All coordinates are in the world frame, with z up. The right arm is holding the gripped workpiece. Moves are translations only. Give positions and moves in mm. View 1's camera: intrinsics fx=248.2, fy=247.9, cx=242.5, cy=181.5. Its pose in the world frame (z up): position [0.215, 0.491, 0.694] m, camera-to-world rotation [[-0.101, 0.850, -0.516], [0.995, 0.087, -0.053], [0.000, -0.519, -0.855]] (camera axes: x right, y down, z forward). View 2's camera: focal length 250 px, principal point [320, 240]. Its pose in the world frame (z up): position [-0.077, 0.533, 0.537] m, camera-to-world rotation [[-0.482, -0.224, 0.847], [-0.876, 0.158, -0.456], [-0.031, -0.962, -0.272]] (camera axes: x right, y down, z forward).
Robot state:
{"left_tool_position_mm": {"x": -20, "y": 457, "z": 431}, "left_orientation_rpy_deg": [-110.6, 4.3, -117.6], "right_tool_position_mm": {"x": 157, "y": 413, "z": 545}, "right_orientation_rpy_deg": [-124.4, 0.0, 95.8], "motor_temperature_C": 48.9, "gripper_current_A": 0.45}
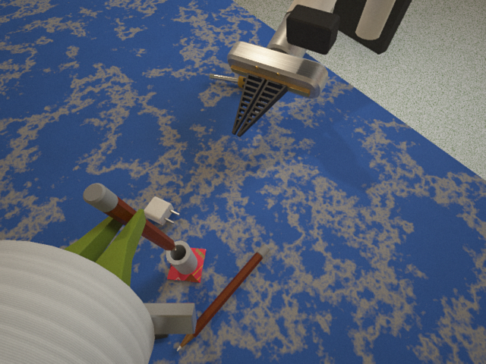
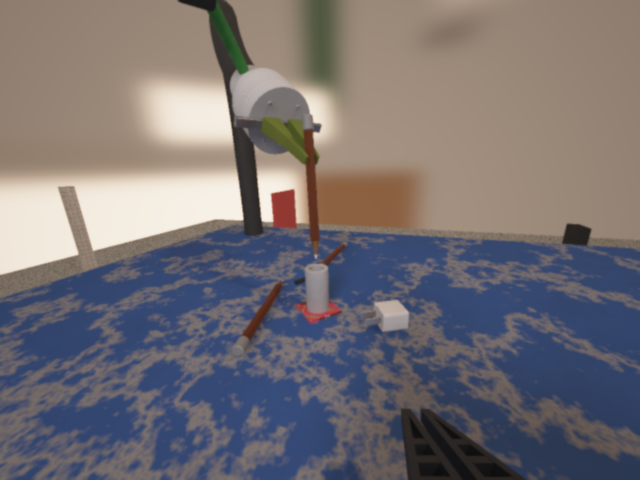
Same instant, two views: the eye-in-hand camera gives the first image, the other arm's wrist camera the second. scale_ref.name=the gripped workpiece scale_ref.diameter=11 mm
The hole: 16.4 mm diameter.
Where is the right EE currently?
{"x": 157, "y": 413, "z": 545}
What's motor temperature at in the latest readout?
48.9 C
